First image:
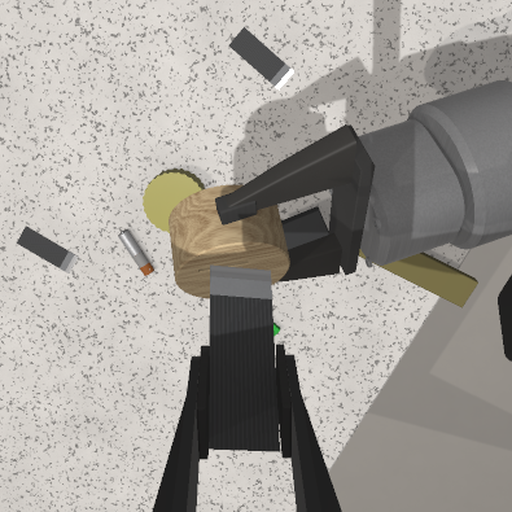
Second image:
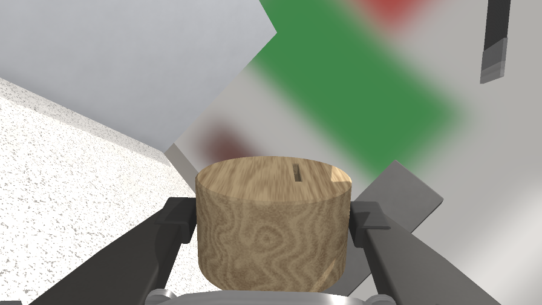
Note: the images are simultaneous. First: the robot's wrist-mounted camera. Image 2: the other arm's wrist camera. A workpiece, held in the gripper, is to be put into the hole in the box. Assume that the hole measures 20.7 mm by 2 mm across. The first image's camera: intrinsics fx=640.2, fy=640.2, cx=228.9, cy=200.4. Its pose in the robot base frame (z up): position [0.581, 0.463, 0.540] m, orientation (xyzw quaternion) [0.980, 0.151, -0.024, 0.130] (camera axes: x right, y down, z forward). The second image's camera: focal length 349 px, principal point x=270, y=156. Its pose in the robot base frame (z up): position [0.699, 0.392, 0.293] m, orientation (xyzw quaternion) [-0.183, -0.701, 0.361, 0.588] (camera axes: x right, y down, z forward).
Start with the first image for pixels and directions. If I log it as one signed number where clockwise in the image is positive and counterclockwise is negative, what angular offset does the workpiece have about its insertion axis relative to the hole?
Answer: 17°
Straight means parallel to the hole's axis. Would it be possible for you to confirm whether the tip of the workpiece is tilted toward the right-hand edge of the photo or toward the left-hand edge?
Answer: It is tilted toward the right-hand edge.
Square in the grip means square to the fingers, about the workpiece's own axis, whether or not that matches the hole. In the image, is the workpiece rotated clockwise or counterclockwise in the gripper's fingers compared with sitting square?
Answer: clockwise
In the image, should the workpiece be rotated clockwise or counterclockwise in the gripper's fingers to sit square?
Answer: counterclockwise
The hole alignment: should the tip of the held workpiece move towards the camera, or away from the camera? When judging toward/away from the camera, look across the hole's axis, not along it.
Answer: Away
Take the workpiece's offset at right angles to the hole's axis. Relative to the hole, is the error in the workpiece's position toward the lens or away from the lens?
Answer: Toward the lens
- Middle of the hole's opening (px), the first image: x=223, y=266
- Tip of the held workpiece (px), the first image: x=240, y=268
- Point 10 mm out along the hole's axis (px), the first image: x=227, y=288
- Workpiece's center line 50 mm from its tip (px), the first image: x=244, y=430
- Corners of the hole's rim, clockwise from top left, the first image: x=199, y=269, x=248, y=261, x=248, y=263, x=199, y=271
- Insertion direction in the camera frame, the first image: [-0.15, -0.82, 0.55]
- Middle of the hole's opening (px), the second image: x=296, y=171
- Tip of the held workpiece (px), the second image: x=490, y=80
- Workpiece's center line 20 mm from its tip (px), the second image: x=497, y=9
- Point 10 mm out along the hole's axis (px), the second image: x=297, y=142
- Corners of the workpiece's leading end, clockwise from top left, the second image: x=479, y=83, x=499, y=76, x=503, y=76, x=483, y=83
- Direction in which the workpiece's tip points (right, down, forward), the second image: [-0.03, 0.99, 0.11]
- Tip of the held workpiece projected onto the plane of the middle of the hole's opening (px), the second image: x=473, y=180
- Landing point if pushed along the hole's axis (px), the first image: x=226, y=189
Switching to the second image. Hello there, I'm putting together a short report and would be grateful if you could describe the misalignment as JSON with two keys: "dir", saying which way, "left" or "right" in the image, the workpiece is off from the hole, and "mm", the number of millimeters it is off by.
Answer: {"dir": "right", "mm": 54.5}
